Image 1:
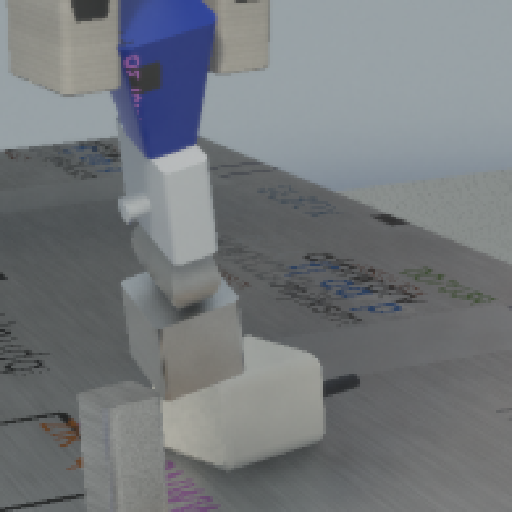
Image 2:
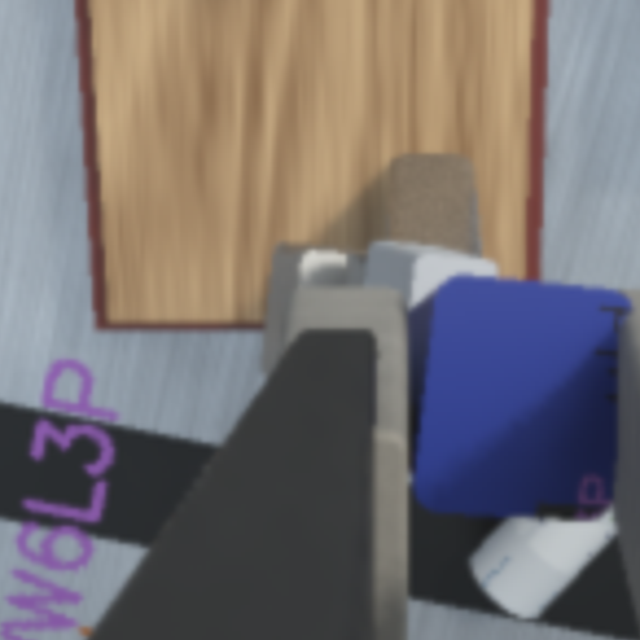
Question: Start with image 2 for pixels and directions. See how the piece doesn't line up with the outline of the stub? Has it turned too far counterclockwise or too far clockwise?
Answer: clockwise

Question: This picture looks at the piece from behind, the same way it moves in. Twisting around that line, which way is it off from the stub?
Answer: Clockwise.

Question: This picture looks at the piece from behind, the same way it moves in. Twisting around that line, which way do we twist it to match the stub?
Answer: Counterclockwise.

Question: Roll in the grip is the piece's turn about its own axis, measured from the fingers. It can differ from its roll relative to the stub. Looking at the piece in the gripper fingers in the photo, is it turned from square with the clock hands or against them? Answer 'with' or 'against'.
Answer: with

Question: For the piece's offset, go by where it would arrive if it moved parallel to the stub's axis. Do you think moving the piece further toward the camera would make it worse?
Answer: Yes

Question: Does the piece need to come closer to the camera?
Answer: No.

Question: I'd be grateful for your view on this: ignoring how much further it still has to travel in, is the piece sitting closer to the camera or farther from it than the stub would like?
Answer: closer

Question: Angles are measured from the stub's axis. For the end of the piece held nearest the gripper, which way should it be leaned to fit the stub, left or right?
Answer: left

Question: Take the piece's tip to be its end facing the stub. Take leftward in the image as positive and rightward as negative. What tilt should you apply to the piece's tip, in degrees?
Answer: -13.9°

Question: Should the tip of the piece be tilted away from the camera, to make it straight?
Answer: No

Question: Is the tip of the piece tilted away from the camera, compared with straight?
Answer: Yes

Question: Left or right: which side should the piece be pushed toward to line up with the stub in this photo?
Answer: right

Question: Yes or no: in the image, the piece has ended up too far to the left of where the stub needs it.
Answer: Yes

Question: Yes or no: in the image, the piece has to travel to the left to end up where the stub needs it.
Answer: No
